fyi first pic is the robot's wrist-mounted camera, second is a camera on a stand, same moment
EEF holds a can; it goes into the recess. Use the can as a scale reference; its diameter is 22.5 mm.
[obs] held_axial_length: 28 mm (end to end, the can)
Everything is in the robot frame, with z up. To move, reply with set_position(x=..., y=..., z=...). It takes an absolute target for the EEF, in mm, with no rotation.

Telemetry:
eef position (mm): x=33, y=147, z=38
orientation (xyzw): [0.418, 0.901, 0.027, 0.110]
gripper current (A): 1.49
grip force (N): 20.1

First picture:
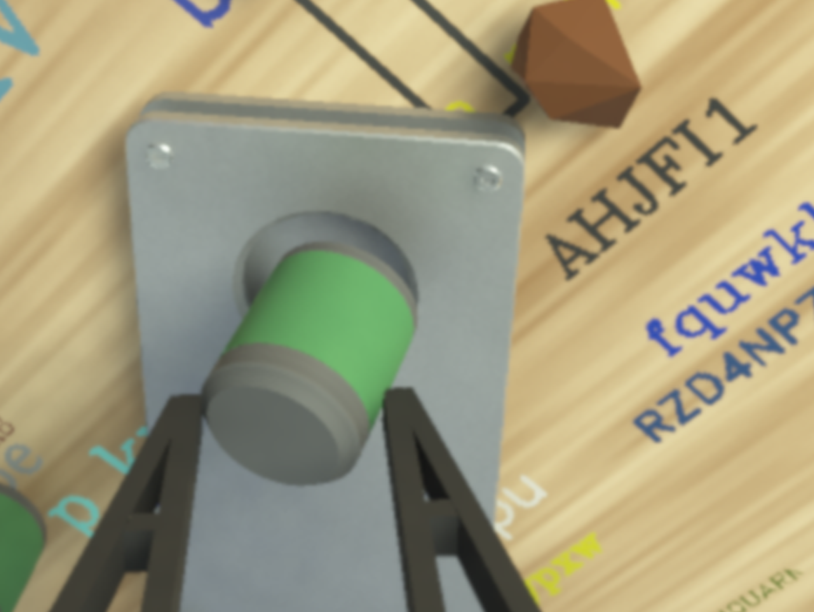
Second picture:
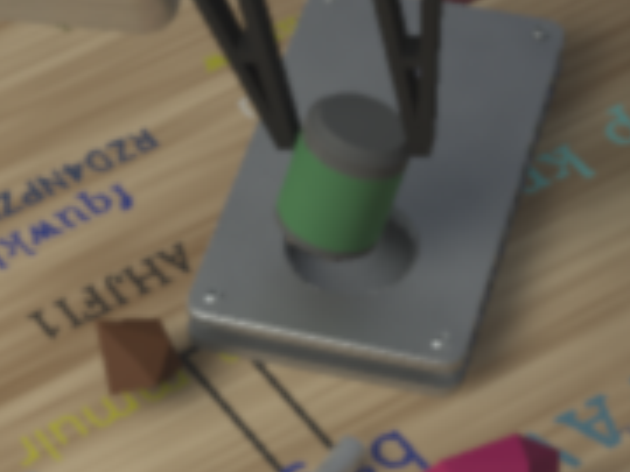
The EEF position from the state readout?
x=33, y=147, z=38
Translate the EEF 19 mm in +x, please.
set_position(x=52, y=147, z=38)
